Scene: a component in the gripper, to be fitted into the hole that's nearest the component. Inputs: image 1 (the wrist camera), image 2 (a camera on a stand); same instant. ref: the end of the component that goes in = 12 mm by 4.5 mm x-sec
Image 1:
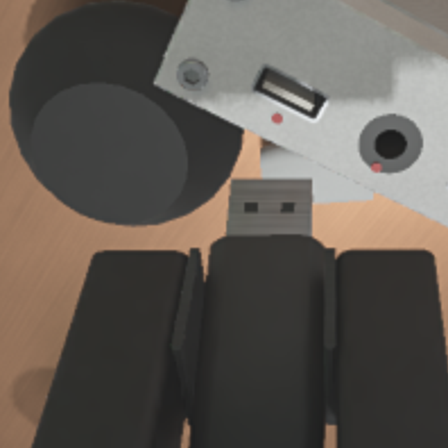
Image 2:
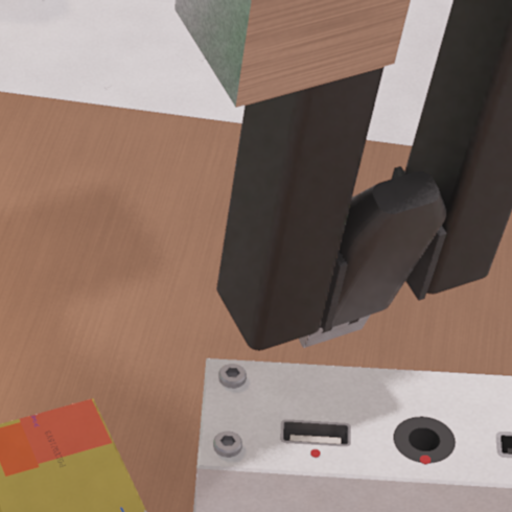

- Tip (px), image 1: [272, 187]
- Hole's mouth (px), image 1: [290, 93]
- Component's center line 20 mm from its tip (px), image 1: [265, 300]
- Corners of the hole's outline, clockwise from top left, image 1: [264, 65], [327, 97], [314, 120], [252, 89]
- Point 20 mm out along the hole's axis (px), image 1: [284, 142]
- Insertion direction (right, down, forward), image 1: [0.00, -0.56, 0.83]
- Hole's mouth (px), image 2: [315, 433]
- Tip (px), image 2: [327, 328]
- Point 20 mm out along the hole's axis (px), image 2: [323, 361]
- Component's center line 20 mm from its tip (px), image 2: [356, 277]
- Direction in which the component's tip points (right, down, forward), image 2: [-0.16, 0.39, 0.91]
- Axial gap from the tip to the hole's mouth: 31 mm
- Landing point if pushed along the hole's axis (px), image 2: [315, 442]
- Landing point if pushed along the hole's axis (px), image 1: [284, 104]

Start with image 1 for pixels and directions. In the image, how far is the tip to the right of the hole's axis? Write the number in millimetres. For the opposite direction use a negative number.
-1

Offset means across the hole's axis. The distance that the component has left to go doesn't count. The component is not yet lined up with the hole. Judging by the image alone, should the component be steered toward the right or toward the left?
Toward the right

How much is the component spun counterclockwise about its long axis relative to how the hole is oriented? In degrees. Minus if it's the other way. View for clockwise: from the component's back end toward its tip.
29

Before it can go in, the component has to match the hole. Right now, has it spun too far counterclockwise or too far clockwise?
counterclockwise

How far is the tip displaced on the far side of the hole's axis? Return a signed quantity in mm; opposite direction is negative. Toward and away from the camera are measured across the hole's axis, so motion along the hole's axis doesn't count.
2

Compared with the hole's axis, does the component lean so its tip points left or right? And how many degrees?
4 degrees left

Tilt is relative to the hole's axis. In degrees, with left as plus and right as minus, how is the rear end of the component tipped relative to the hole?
-4°

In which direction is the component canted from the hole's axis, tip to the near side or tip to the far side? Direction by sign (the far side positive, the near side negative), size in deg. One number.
-21

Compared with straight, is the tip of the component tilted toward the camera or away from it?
The tip is tilted 21° toward the camera.

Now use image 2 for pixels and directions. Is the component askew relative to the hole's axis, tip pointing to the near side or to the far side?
Far side

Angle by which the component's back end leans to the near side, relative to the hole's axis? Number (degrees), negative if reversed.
18

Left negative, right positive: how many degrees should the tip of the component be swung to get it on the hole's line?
11°

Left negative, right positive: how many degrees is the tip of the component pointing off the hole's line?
-11°
